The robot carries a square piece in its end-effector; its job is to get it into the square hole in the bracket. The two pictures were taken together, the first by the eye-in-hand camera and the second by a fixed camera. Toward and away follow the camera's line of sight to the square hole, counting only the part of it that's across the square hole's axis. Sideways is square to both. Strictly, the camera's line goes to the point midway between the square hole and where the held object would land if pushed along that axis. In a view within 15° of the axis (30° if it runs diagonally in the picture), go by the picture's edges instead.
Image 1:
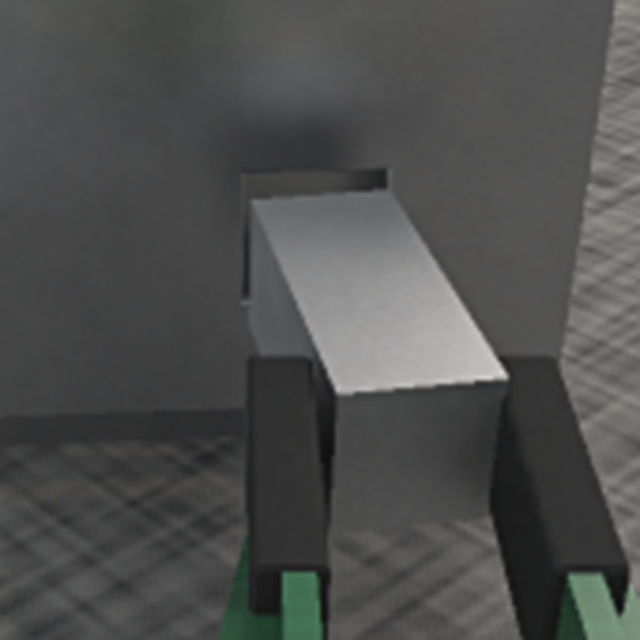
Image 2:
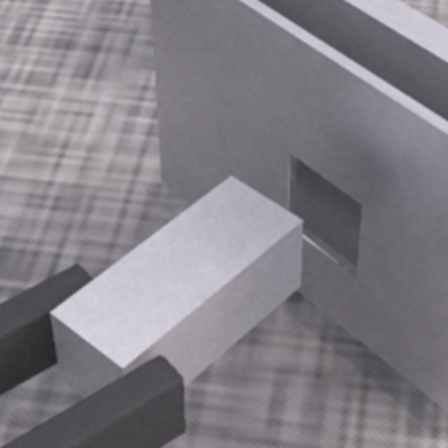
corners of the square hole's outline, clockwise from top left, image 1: (243, 174), (389, 170), (380, 298), (242, 303)
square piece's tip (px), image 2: (266, 231)
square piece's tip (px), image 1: (318, 258)
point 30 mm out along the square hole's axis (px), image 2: (204, 293)
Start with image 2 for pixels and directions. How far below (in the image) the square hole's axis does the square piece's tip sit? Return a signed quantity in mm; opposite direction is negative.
-3
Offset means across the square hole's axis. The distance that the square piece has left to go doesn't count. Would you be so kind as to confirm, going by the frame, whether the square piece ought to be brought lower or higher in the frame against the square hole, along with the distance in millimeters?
Lower, 3 mm
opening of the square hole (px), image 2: (322, 215)
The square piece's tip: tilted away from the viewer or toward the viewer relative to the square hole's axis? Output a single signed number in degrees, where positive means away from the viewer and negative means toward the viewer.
3
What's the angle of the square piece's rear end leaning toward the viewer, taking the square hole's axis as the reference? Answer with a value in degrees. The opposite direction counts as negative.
3
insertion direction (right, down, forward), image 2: [0.74, -0.43, 0.52]
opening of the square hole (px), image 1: (313, 238)
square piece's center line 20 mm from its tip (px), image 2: (191, 291)
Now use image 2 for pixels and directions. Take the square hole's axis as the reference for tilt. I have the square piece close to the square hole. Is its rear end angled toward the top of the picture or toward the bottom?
Bottom
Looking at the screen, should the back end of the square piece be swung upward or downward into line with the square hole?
upward
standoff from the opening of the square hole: 14 mm
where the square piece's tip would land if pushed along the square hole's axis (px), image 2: (318, 196)
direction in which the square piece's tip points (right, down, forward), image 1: [-0.18, -0.56, 0.81]
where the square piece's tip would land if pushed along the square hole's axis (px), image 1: (305, 211)
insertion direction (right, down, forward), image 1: [-0.07, -0.57, 0.82]
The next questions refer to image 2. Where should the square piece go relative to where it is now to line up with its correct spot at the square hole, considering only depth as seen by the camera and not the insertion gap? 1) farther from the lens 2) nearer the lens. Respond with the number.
1
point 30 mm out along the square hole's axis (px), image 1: (345, 351)
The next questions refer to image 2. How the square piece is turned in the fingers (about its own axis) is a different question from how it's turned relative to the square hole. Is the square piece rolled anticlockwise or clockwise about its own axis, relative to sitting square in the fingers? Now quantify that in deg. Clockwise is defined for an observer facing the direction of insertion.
0°
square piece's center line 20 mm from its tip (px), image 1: (357, 338)
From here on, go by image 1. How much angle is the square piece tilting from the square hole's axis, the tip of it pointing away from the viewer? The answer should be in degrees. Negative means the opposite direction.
-2
